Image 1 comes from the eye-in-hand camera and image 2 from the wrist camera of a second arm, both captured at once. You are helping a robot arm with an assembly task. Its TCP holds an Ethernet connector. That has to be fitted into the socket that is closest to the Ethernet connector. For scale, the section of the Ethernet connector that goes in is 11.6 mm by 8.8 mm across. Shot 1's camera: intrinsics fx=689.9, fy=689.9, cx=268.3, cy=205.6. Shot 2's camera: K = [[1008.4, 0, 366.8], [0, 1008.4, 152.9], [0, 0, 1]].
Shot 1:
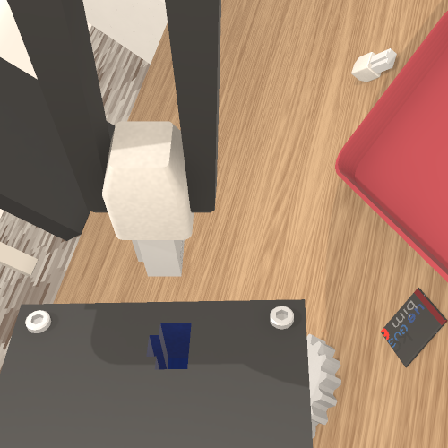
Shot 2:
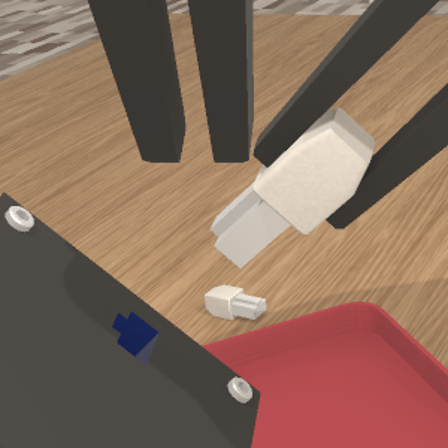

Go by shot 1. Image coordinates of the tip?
(167, 251)

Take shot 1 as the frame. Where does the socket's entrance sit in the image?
(173, 345)

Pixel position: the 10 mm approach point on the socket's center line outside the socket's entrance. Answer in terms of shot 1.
(168, 319)

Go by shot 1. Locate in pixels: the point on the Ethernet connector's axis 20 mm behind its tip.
(153, 193)

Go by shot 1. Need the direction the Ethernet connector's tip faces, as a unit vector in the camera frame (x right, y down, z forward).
[0.00, 0.57, 0.82]

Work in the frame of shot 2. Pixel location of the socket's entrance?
(138, 337)

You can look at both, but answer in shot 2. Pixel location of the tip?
(234, 241)

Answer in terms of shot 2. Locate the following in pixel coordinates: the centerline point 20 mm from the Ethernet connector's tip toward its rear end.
(302, 180)

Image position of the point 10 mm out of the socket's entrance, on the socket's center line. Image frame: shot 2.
(171, 304)

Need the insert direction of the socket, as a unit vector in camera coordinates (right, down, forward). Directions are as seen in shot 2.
[-0.69, 0.68, 0.26]

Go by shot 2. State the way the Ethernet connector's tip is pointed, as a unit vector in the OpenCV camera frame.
[-0.69, 0.60, 0.41]

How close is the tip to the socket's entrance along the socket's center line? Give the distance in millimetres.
25.8 mm

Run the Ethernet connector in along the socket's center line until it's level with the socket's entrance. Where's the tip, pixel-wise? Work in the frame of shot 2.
(149, 327)

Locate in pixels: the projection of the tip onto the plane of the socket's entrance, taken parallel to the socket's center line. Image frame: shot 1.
(181, 325)

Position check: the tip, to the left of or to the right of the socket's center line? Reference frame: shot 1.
Right

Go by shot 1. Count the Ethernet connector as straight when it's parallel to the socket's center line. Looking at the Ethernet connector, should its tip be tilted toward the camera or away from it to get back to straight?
toward

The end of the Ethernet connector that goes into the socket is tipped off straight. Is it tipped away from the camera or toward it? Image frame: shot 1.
away

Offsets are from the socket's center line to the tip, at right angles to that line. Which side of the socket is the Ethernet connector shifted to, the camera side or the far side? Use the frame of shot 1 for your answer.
The far side, 4.8 mm.

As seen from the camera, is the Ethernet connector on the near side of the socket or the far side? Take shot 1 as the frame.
far

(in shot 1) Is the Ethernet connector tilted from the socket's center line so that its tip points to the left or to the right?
Right

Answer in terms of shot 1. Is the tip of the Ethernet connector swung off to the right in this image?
Yes.

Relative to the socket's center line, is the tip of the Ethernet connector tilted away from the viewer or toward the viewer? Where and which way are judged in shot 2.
Away
